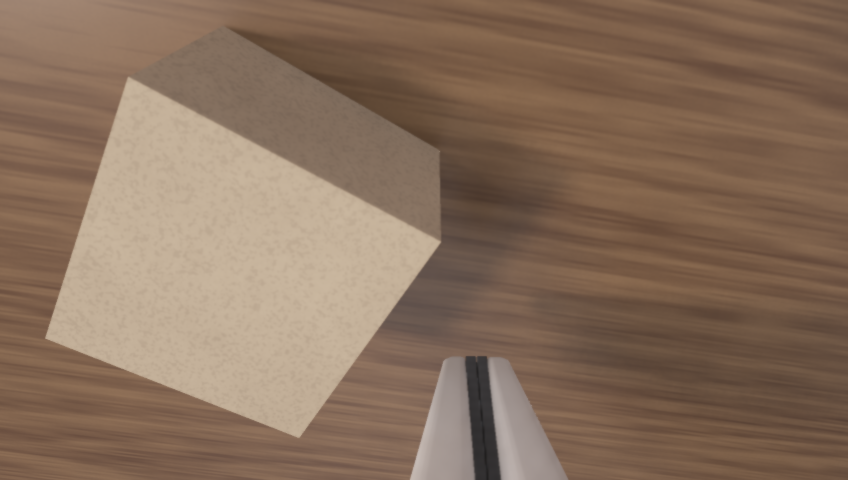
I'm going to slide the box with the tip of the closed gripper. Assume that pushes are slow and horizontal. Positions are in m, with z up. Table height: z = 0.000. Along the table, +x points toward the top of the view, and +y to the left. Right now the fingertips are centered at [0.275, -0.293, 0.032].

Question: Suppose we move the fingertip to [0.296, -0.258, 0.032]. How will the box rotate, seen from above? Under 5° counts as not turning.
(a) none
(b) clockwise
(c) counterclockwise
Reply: a

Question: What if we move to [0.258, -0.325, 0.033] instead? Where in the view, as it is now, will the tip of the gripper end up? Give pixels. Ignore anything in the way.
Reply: [604, 420]

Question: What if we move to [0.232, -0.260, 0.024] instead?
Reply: [352, 457]
